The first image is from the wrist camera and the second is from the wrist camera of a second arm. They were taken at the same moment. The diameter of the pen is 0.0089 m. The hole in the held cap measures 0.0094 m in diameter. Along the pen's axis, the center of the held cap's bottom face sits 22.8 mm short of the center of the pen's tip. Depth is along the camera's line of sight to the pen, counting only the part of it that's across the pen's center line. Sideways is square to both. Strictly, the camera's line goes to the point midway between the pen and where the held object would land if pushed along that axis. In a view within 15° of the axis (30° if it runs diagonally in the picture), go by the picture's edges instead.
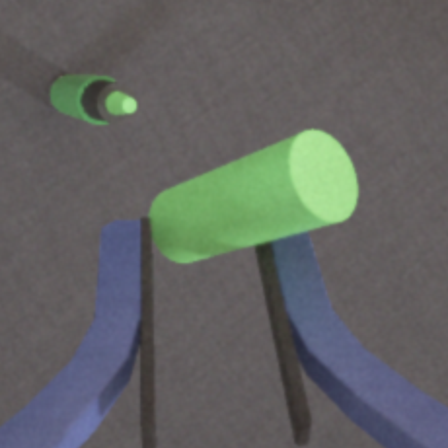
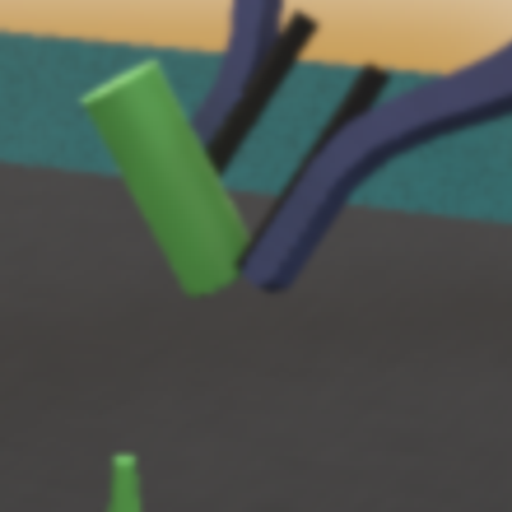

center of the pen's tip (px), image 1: (129,105)
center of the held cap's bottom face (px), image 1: (178,225)
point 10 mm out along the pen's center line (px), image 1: (144,108)
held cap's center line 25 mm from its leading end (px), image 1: (294,185)
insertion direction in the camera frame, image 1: [-0.29, 0.00, 0.96]
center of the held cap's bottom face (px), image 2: (224,277)
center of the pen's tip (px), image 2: (124,459)
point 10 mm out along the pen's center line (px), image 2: (124,389)
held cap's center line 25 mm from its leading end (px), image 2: (136,115)
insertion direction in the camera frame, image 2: [-0.03, 0.93, 0.35]
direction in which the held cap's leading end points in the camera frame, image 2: [0.46, 0.84, 0.28]
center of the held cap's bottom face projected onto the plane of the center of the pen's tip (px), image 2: (222,433)
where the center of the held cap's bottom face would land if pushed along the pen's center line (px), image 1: (138,198)

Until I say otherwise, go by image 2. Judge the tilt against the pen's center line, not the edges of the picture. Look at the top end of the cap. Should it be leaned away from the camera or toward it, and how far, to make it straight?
Toward the camera, 4 degrees

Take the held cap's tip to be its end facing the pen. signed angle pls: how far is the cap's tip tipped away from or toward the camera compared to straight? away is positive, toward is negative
-4°

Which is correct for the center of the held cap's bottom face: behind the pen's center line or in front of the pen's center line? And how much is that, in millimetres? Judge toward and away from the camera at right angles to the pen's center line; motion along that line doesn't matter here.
behind, 10.7 mm

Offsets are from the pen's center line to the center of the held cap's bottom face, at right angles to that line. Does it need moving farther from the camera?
No.

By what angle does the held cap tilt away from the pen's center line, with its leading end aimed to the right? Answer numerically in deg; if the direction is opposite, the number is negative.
29

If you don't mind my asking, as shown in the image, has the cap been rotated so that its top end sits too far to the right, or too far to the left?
Its top end sits 29° too far to the left.

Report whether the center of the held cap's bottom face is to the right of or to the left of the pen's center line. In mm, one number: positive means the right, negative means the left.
13.6

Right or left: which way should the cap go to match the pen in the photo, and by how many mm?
Left, 13.6 mm
